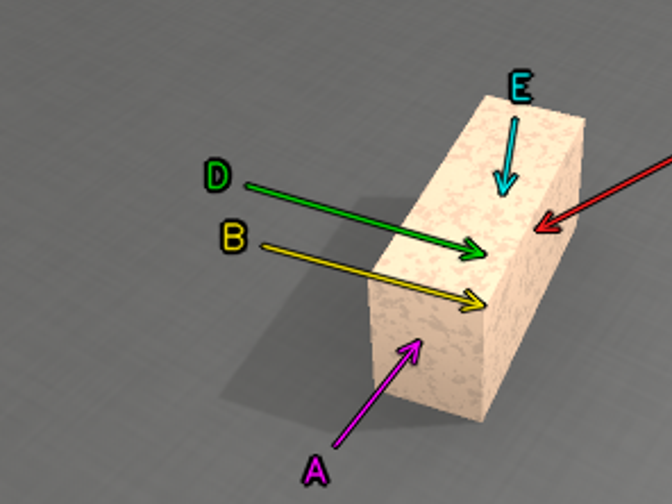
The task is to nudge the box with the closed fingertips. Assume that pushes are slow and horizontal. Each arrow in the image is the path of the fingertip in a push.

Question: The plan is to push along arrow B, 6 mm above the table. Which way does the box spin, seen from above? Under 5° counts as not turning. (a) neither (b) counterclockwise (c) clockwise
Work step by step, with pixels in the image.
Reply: The push goes from (263, 246) to (482, 305).
In the image, it goes mostly right.
The center of mass is at (484, 248). Projected to the push's height, it's at (483, 284).
The push's line passes below the center of mass.
Pushing right, below the center of mass, turns it counterclockwise.
Answer: b
